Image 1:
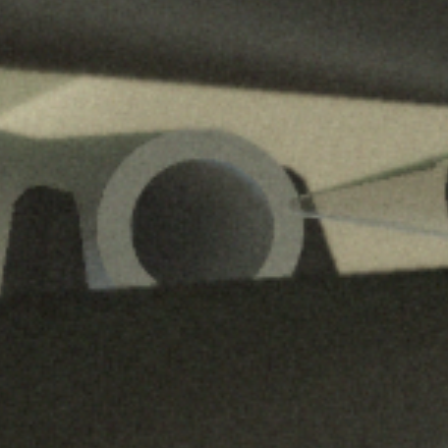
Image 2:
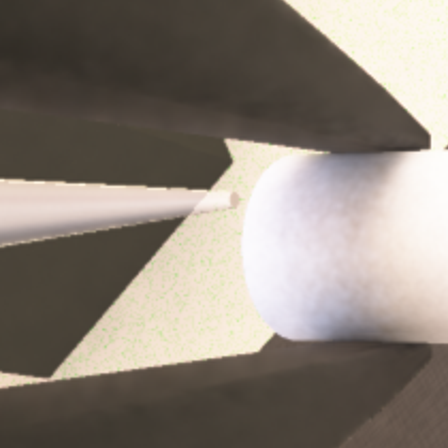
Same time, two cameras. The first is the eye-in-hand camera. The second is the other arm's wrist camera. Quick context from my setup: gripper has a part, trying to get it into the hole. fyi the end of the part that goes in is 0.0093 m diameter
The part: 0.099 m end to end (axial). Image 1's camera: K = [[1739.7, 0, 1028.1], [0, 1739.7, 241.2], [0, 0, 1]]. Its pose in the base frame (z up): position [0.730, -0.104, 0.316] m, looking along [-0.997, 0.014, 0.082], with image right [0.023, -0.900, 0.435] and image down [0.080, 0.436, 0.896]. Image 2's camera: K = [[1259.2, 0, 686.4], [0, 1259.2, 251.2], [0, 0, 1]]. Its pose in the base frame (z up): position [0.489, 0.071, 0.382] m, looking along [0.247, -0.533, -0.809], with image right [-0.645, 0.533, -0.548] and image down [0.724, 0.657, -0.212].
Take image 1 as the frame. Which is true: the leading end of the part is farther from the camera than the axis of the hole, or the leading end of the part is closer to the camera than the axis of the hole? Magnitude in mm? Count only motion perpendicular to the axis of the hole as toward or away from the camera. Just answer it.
5 mm farther
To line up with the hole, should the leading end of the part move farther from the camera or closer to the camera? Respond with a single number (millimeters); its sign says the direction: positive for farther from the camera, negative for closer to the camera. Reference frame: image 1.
-5
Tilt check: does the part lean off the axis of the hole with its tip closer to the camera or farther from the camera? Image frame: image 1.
farther
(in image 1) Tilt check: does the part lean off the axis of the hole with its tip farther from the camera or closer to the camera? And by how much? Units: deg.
2 degrees farther
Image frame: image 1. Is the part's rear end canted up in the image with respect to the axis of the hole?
yes
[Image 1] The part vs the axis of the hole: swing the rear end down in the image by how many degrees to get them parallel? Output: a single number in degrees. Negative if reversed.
2
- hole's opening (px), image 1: (204, 228)
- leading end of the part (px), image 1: (298, 205)
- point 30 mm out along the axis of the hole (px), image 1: (343, 232)
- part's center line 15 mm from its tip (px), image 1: (365, 201)
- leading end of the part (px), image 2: (234, 199)
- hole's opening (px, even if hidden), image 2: (301, 247)
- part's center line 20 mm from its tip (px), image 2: (96, 207)
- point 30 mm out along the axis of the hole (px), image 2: (81, 247)
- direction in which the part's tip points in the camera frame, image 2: [0.94, -0.03, -0.33]
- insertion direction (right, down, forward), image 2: [0.95, 0.00, -0.30]
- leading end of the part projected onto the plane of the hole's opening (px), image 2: (309, 198)
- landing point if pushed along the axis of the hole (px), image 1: (255, 205)
